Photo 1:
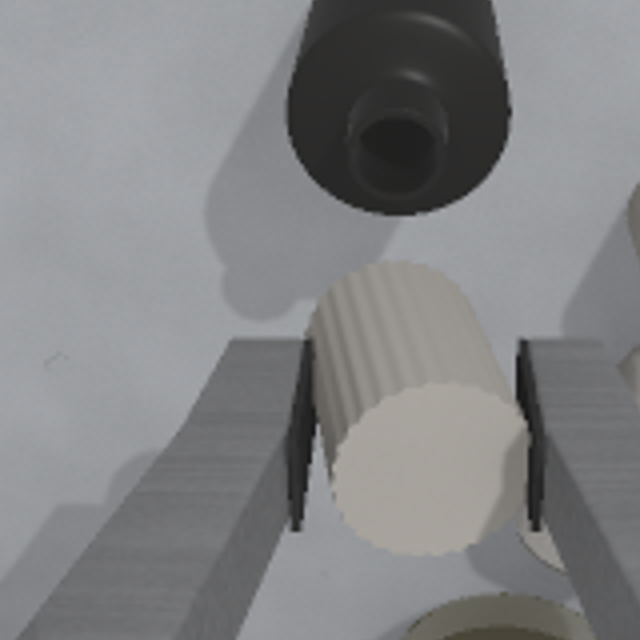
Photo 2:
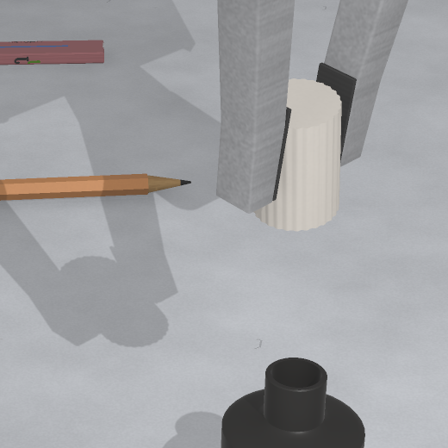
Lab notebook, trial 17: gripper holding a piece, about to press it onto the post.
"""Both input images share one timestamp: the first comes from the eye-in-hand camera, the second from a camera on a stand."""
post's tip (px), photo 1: (396, 156)
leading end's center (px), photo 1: (391, 339)
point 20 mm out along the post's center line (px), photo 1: (394, 219)
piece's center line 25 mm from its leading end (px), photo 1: (430, 461)
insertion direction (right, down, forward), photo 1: [0.00, -0.57, 0.82]
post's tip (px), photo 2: (296, 373)
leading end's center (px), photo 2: (295, 204)
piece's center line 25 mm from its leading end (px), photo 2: (295, 111)
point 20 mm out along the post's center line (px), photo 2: (300, 300)
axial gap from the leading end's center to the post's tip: 43.7 mm
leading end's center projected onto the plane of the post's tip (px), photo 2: (285, 368)
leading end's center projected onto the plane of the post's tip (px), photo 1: (397, 176)

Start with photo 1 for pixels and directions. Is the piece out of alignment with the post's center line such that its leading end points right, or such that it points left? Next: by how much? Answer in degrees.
left, 10°

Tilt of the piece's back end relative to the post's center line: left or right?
right

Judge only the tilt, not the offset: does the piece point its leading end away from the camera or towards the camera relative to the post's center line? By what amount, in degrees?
away, 5°

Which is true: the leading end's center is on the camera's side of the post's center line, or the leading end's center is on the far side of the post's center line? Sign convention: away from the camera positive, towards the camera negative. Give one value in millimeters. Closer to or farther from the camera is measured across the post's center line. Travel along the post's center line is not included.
3.1

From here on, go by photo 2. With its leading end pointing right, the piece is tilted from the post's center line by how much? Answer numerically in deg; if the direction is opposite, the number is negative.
3

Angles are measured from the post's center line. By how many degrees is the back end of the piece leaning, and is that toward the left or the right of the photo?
3°, toward the left.
